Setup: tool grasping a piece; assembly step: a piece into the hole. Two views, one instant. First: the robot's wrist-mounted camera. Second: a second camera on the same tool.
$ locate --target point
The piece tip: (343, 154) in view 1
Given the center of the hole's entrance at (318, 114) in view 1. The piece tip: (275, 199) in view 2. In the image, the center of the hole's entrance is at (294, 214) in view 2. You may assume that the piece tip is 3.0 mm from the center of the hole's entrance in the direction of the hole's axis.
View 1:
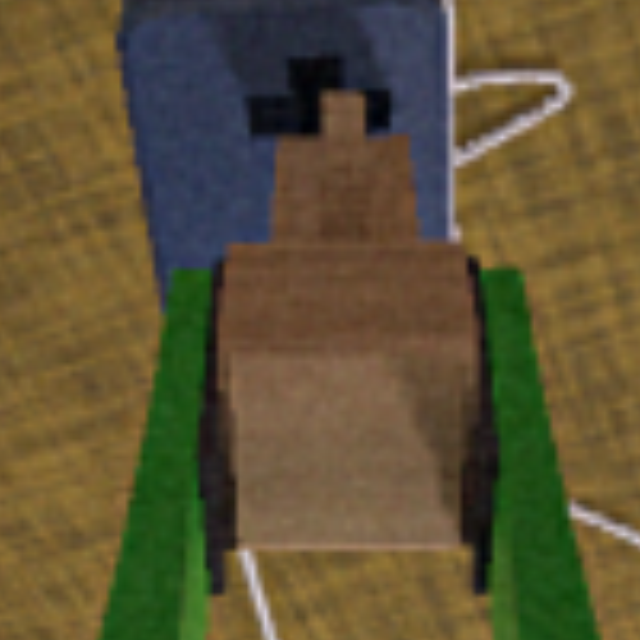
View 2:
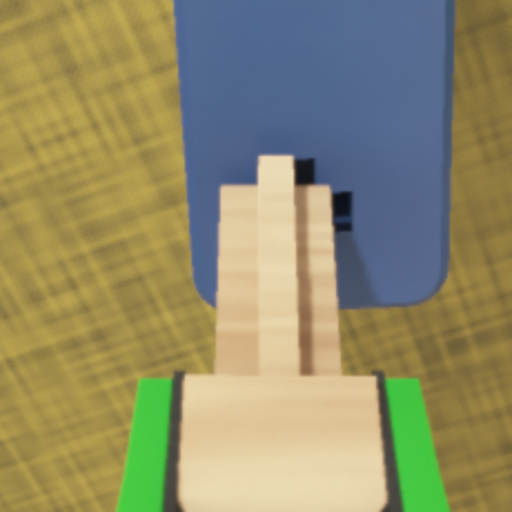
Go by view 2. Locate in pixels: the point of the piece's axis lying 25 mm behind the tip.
(277, 328)
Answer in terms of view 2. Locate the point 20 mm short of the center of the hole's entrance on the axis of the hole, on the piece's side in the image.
(298, 277)
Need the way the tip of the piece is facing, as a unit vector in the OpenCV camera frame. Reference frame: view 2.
[0.00, -0.68, 0.73]
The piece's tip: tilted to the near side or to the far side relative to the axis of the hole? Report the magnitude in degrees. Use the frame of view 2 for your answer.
Near side, 16°
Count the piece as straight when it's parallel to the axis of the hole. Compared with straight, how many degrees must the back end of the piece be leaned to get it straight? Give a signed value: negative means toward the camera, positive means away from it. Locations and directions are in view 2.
-16°
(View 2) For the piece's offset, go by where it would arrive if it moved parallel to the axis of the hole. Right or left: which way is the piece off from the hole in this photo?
It's off to the left.
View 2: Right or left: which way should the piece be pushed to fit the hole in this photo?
It should be pushed to the right.
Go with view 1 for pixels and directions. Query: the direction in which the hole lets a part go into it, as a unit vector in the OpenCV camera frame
[0.00, -0.72, 0.69]
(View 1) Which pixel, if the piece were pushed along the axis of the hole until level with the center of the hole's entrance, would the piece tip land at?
(343, 138)
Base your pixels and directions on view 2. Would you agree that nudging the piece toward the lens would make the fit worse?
Yes
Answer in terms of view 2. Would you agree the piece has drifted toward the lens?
Yes
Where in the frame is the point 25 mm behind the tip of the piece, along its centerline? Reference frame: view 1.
(345, 254)
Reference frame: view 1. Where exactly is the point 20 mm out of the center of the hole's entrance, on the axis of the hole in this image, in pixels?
(318, 233)
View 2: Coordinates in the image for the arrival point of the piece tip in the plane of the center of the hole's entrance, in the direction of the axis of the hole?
(274, 190)
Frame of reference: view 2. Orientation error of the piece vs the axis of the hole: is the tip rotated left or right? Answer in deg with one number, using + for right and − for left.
1
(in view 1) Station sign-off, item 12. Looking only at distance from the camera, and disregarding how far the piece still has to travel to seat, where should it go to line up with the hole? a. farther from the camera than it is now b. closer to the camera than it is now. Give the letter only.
b
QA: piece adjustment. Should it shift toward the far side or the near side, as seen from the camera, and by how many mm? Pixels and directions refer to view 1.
Near side, 3.3 mm
